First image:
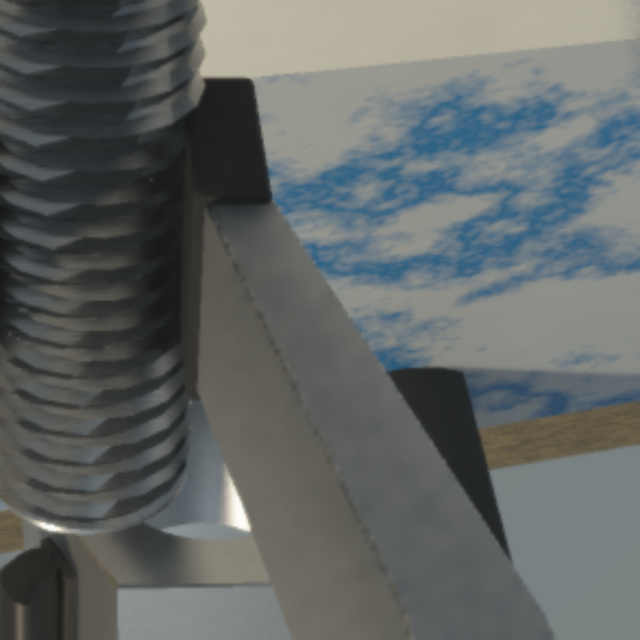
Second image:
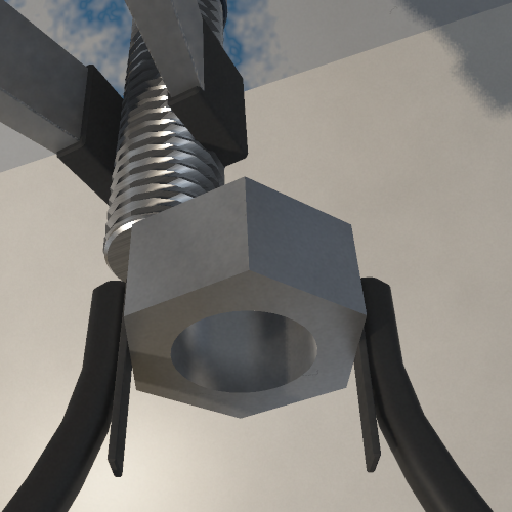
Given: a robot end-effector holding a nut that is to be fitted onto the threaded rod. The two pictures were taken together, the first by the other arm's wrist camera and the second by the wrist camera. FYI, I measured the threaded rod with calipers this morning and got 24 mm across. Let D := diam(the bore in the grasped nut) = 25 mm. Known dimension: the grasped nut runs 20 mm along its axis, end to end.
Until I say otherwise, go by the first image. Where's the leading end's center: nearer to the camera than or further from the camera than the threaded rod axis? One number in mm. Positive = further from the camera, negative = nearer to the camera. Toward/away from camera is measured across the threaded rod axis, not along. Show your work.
The first image: leading end at (209, 463), threaded rod at (86, 465)
The second image: leading end at (240, 264), threaded rod at (164, 260)
Let g be the gap along the axis, d the offset away from the first image's camera, and s the offset to the right in the first image
s ≈ 14.2 mm
In the first image it looks -0.2 mm out along the axis: 0.75 g - 0.66 d + 0.03 s = -0.2
In the second image it looks -0.2 mm out along the axis: 0.77 g + 0.5 d - 0.4 s = -0.2
Solving: g = 3.7 mm, d = 5.2 mm
Final answer: 5.2
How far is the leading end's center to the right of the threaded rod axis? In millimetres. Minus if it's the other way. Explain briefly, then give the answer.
Leading end at (209, 463), threaded rod at (86, 465)
Gap along the axis ≈ 3.7 mm
Pushed straight on, it lands at (210, 438)
Its miss has a component of 123.3 px to the right
Scale that way ≈ 8.69 px/mm
Offset = 123.3 / 8.69 = 14.2 mm
Final answer: 14.2
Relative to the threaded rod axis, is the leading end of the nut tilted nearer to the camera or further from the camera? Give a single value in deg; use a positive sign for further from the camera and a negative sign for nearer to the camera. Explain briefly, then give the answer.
Leading end at (209, 463)
20 mm back along its center line: (207, 592)
If it were straight, that would be at (204, 590)
The difference has a component of 2.0 px nearer to the camera
At about 6.19 px/mm, that's 2.0 / 6.19 = 0.3 mm
Its rear end leans asin(0.3 / 20) = 1° that way, so its leading end points further from the camera
Final answer: 1
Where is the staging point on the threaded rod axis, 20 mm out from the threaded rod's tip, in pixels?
(86, 595)
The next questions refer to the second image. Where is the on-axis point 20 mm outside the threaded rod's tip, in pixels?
(158, 347)
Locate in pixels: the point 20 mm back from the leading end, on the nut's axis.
(244, 353)
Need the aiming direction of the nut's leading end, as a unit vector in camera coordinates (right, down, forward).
[-0.04, -0.79, 0.61]
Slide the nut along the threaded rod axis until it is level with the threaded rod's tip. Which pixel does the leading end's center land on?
(240, 249)
